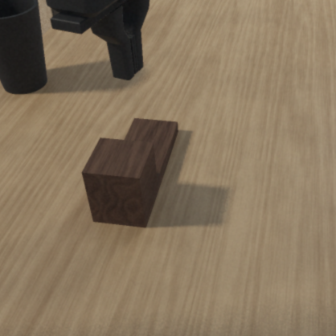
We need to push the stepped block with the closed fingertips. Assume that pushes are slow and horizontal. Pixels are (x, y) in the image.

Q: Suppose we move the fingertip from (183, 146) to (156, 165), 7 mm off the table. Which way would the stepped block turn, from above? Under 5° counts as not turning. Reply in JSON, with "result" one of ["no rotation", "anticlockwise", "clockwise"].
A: {"result": "anticlockwise"}
